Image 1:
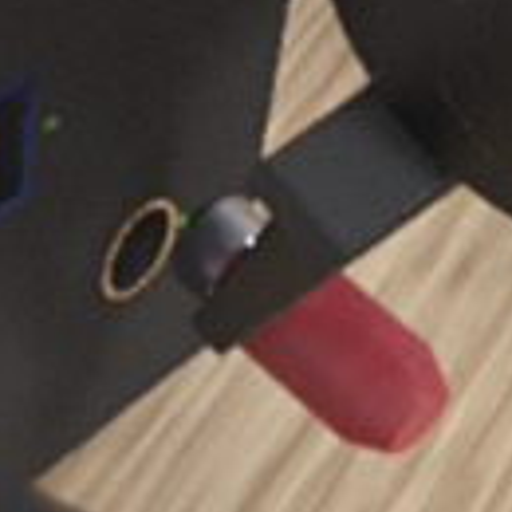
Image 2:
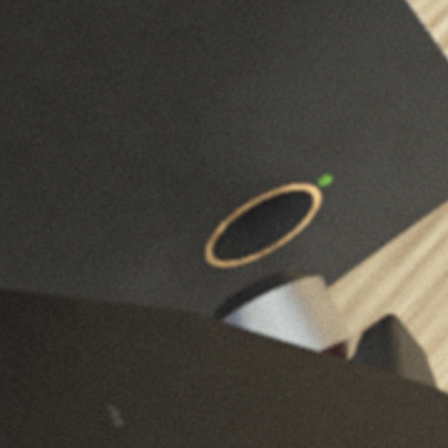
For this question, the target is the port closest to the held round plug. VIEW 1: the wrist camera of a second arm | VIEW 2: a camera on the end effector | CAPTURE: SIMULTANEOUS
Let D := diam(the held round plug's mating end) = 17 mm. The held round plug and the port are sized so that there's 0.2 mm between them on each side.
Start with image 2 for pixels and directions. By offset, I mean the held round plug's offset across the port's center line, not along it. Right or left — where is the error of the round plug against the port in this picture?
Left
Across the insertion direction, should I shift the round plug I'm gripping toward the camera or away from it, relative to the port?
I should shift it away from the camera.
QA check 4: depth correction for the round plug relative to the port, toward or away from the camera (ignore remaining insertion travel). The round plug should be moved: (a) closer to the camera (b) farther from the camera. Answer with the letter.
b
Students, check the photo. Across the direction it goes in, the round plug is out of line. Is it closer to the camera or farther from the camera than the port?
Closer
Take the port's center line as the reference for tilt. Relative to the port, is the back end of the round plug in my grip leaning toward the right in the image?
No
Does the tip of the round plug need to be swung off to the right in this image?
No.
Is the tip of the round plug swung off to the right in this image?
Yes.
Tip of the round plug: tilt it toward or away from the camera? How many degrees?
Away, 9°
